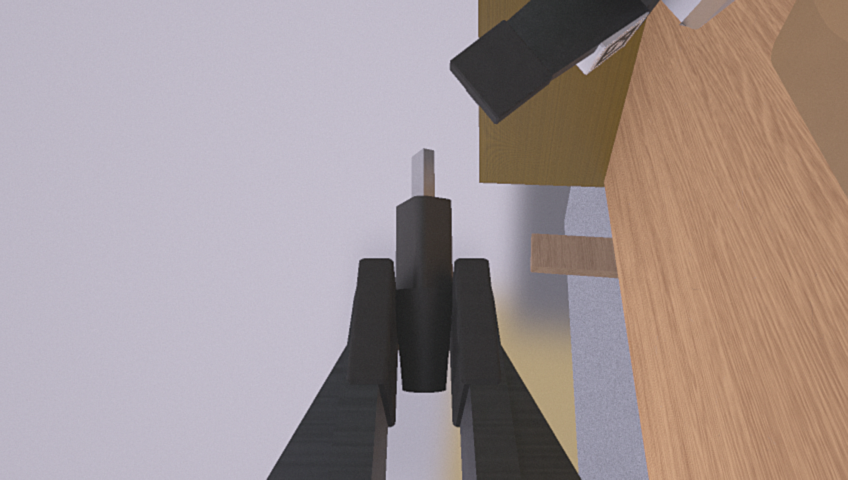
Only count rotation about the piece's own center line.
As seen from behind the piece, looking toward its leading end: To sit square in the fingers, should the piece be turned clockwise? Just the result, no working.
no
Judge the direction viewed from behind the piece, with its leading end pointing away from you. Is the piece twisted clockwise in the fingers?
yes
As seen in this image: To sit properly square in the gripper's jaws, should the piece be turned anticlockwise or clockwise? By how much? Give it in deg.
anticlockwise, 27.6°
